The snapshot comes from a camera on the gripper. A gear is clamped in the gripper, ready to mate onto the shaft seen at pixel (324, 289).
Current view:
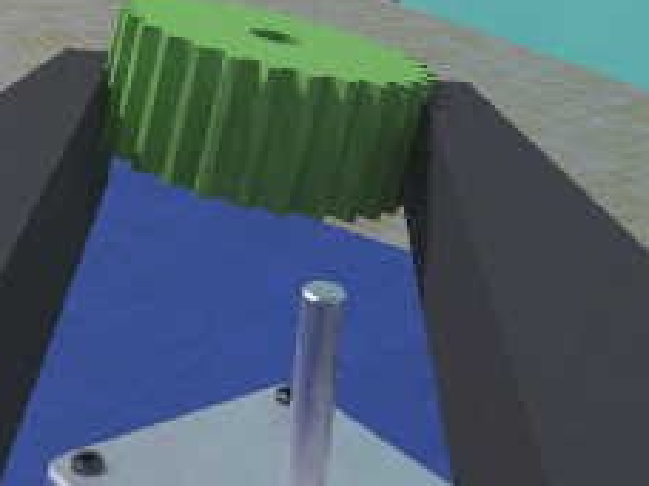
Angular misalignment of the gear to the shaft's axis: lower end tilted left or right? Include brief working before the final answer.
Lower end at (248, 162)
10 mm back along its center line: (267, 81)
If it were straight, that would be at (255, 81)
The difference has a component of 12.4 px right
At about 8.6 px/mm, that's 12.4 / 8.6 = 1.4 mm
Its upper end leans asin(1.4 / 10) = 8° that way, so its lower end points left
Answer: Left
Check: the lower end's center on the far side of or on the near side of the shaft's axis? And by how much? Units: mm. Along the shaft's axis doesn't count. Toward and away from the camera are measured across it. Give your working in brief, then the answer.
Lower end at (248, 162), shaft at (324, 289)
Gap along the axis ≈ 25.0 mm
Pushed straight on, it lands at (232, 354)
Its miss has a component of 74.2 px to the near side
Scale that way ≈ 3.45 px/mm
Offset = 74.2 / 3.45 = 21.5 mm
Answer: 21.5 mm to the near side
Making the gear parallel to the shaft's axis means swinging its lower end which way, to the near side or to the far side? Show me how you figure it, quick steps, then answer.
If it were straight, the gear would be seen about 70° from end-on
It's seen about 75° from end-on
Its upper end leans 75 - 70 = 5° to the far side, so its lower end points to the near side
Answer: Far side
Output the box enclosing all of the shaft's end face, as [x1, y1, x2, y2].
[305, 281, 343, 297]
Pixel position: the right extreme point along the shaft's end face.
(343, 291)
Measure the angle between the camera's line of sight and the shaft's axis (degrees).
65
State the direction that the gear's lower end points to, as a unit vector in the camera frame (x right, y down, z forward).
[-0.22, 0.96, 0.18]
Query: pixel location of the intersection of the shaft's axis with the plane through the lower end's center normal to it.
(341, 116)
